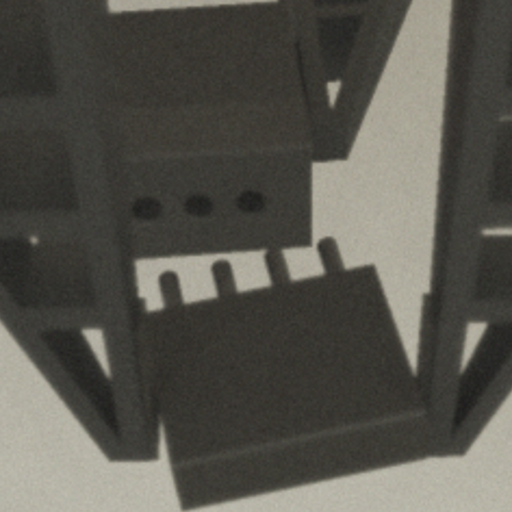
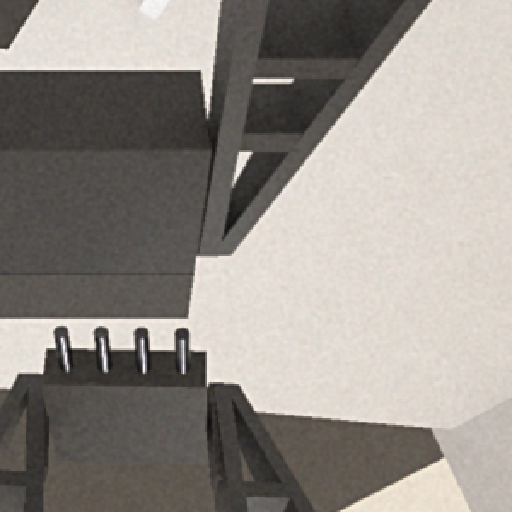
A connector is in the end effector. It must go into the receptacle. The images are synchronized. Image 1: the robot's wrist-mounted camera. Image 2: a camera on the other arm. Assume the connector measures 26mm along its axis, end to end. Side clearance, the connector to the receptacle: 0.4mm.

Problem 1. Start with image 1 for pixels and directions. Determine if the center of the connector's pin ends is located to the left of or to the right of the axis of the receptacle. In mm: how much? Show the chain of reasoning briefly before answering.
Tip at [247, 262], receptacle at [172, 209]
Gap along the axis ≈ 9.2 mm
Pushed straight in, it lands at [240, 201]
Its miss has a component of 67.6 px right
Scale that way ≈ 10.19 px/mm
Offset = 67.6 / 10.19 = 6.6 mm
=> Right, 6.6 mm
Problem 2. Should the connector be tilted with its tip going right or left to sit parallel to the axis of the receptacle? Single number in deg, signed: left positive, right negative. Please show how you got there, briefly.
Tip at [247, 262]
20 mm back along its center line: [287, 411]
If it were straight, that would be at [265, 413]
The difference has a component of 22.2 px right
At about 11.73 px/mm, that's 22.2 / 11.73 = 1.9 mm
Its rear end leans asin(1.9 / 20) = 5° that way, so its tip points left
=> -5
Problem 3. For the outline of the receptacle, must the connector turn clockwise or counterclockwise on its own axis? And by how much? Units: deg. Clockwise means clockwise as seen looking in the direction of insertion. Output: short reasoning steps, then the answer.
Across its tip, its midline runs from [158, 280] to [335, 243]
Matched to the receptacle, that would run from [157, 274] to [335, 250]
So it's rolled about 5° counterclockwise
=> Clockwise, 5°
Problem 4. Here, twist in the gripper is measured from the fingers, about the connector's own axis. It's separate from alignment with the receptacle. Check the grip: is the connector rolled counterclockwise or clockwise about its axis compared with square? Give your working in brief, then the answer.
Across its tip, its midline runs from [158, 280] to [335, 243]
Square in the fingers, that would run from [157, 274] to [335, 250]
So it's rolled about 5° counterclockwise
=> Counterclockwise
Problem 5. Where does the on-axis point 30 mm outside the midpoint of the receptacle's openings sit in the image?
[189, 429]
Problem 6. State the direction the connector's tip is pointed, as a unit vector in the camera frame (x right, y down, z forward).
[-0.18, -0.78, 0.60]
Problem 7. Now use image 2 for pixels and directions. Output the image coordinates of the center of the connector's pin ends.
[121, 332]
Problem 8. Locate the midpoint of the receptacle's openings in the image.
[68, 281]
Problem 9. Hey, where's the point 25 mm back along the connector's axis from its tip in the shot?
[130, 441]
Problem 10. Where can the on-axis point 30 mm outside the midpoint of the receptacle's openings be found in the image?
[68, 422]
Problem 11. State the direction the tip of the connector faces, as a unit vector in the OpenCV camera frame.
[-0.09, -0.62, -0.78]
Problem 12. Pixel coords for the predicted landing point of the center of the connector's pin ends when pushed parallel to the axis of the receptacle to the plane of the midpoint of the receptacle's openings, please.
[124, 283]
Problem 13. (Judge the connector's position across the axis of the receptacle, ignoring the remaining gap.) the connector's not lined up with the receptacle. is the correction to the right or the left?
to the left
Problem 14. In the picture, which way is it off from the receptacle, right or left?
right
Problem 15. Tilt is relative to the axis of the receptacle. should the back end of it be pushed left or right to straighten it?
left
